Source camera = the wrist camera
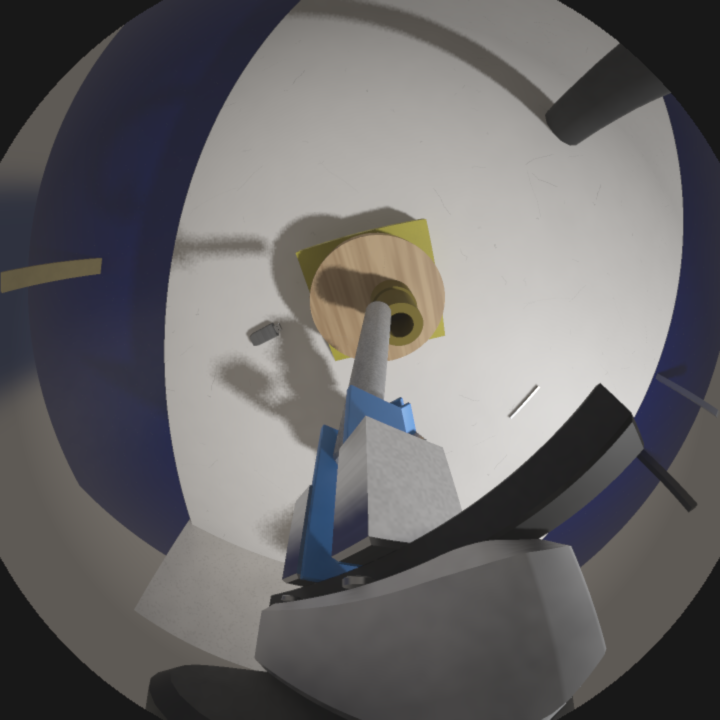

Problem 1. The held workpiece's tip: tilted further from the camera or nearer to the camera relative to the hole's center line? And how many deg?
7 deg nearer
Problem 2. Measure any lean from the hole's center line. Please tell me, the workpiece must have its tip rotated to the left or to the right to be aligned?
To the left.
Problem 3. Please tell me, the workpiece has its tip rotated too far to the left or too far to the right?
Too far to the right.
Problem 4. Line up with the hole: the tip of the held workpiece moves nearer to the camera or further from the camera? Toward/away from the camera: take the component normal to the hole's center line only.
Further
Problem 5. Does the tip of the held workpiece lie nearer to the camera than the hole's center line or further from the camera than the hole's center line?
Nearer
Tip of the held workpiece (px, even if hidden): (378, 311)
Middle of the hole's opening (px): (400, 325)
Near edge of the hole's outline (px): (397, 312)
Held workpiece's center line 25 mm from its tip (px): (374, 337)
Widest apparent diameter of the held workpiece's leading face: 21 px
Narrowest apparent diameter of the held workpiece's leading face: 18 px
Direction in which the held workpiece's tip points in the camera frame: [0.13, -0.66, 0.73]
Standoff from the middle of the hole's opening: 8 mm
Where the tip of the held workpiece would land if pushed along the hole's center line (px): (377, 306)
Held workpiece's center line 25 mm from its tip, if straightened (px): (381, 330)
